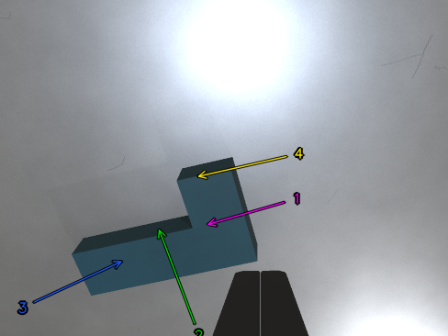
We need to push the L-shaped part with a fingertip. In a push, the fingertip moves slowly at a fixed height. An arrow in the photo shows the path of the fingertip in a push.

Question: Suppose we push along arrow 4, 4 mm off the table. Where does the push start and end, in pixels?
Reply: From [286, 156] to [198, 176]

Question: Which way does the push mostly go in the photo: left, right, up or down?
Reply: left

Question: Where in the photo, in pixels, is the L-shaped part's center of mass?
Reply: [177, 236]

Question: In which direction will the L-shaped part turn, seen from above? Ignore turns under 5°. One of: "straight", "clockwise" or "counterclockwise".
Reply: counterclockwise
